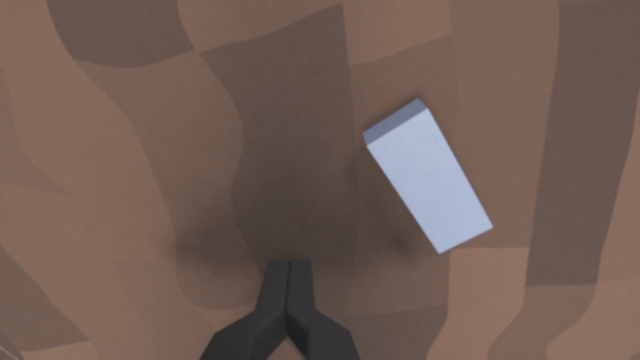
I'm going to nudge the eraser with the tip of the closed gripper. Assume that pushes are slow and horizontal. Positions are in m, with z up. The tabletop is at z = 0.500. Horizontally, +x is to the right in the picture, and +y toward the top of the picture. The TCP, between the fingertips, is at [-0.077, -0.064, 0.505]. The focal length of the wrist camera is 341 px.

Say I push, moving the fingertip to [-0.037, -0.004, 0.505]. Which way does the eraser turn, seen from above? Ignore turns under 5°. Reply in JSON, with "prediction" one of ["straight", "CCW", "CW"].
{"prediction": "CW"}

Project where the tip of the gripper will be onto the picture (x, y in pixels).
[406, 136]

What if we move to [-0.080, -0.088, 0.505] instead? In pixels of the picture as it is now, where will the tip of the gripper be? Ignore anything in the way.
[287, 313]

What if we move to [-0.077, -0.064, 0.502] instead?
[291, 268]
